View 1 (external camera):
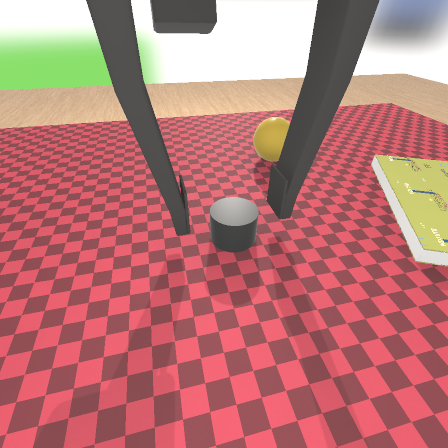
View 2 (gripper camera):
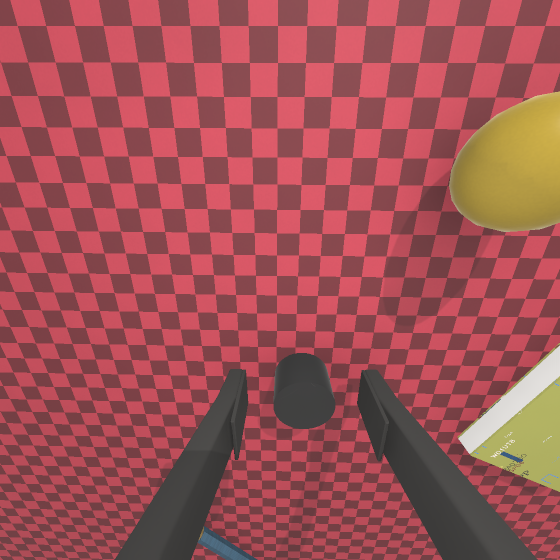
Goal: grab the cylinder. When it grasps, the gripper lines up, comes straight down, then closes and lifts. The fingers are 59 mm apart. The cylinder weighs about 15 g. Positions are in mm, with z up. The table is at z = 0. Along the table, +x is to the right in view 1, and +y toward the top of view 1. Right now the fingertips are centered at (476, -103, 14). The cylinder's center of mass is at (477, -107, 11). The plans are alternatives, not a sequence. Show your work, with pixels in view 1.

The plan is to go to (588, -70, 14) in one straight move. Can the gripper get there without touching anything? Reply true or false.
Path of the gripper's tip: (231, 216) to (376, 191)
Height above the table: 14 mm to 14 mm
After 15 mm, a finger hits the cylinder at (210, 213).
Answer: false

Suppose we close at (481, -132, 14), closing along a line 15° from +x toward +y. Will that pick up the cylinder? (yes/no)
Open fingertips: (192, 255) and (288, 238)
Their height above the table: 14 mm
Way in: clear.
The fingers overlap it by 8 mm from their tips.
They only catch its edge, so the first finger pushes it aside.
Answer: no

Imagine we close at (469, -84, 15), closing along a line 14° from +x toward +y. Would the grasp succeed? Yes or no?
Open fingertips: (181, 205) and (260, 194)
Their height above the table: 15 mm
Way in: clear.
The fingers overlap it by 8 mm from their tips.
They only catch its edge, so the first finger pushes it aside.
Answer: No

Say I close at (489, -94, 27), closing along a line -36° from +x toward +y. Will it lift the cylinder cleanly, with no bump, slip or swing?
Open fingertips: (216, 179) and (292, 208)
Their height above the table: 27 mm
Way in: clear.
Between the pads: nothing. They close 5 mm short of it.
Answer: No

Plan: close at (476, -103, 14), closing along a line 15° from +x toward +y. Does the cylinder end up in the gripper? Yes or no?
Open fingertips: (187, 222) and (272, 210)
Their height above the table: 14 mm
Way in: clear.
The fingers overlap it by 8 mm from their tips.
Width at the pads: 30 mm
Once gripped, the pads press on it head-on.
Weight: about 15 g
Center of mass: (233, 223), 5 mm horizontally from the middle of where it's gripped
The pads can hold that.
Answer: Yes

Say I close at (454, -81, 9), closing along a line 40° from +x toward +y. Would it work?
Open fingertips: (167, 219) and (231, 190)
Their height above the table: 9 mm
Way in: clear.
Between the pads: nothing. They close 8 mm to the side of it.
Answer: No.

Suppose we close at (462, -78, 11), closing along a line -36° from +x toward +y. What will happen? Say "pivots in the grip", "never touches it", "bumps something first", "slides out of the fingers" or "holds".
Open fingertips: (183, 187) and (246, 213)
Their height above the table: 11 mm
Way in: a finger hits the cylinder at (239, 208).
Answer: bumps something first
